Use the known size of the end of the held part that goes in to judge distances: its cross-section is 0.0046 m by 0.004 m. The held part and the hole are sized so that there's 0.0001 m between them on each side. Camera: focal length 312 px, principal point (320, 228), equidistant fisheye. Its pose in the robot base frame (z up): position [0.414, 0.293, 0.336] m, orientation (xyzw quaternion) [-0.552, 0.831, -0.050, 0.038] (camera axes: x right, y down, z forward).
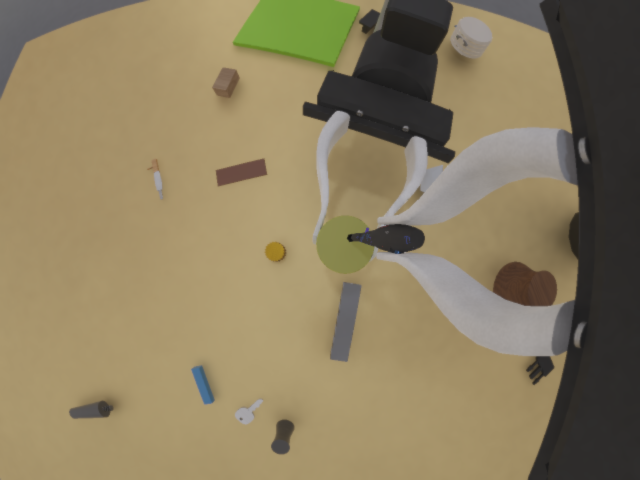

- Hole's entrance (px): (351, 237)
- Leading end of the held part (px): (354, 237)
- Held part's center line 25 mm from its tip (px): (375, 237)
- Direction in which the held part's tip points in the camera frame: [-0.28, 0.01, 0.96]
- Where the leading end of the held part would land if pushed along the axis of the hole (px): (353, 238)
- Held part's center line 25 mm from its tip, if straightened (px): (359, 233)
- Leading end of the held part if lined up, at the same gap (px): (352, 236)
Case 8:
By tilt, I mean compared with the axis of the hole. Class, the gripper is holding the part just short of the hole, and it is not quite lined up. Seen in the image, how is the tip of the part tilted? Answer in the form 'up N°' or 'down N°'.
up 5°
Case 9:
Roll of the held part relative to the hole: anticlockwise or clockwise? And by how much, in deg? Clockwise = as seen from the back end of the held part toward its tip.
Can't tell exactly from this view: somewhere between 12° clockwise and 17° anticlockwise. I'd look again from closer, or from another side.
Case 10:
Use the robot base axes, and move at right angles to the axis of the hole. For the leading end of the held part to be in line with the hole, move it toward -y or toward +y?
+y
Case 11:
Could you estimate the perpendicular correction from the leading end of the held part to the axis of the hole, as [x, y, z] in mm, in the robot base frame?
[0.7, 0.9, 0.0]
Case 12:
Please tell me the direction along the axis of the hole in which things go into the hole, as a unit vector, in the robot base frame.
[0.02, -0.02, -1.00]
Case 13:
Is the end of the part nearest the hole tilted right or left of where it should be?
left
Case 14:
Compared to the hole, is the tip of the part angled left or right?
Left.
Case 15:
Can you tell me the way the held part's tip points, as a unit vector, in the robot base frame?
[0.21, 0.23, -0.95]
